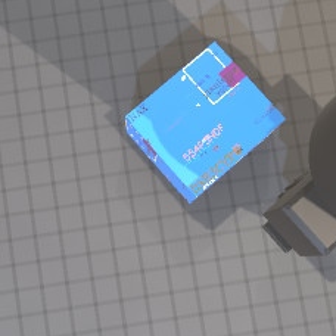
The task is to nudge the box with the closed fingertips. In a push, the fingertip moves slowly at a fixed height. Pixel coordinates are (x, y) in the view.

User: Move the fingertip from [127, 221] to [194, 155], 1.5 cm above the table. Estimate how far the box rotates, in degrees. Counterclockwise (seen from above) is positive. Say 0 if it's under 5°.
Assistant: 7
